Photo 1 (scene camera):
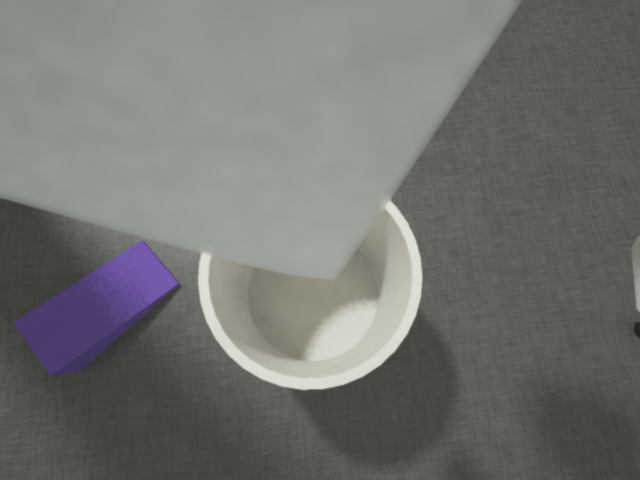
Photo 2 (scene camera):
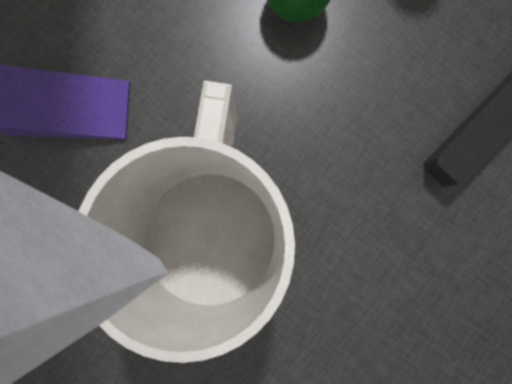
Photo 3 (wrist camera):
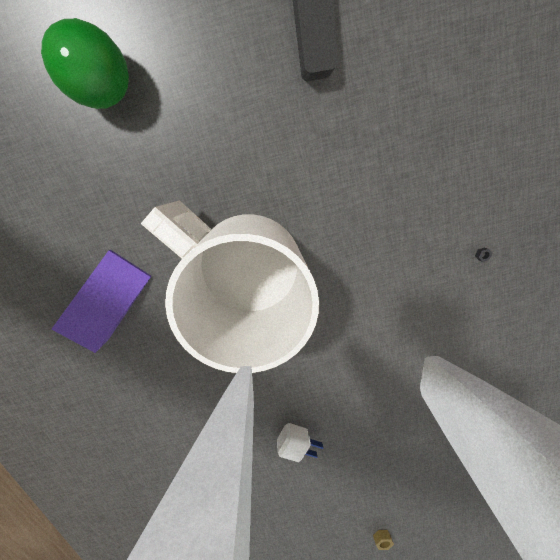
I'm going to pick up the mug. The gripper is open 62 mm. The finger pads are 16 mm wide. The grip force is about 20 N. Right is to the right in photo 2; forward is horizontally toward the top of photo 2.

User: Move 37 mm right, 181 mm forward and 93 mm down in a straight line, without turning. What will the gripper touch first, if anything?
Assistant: Nothing
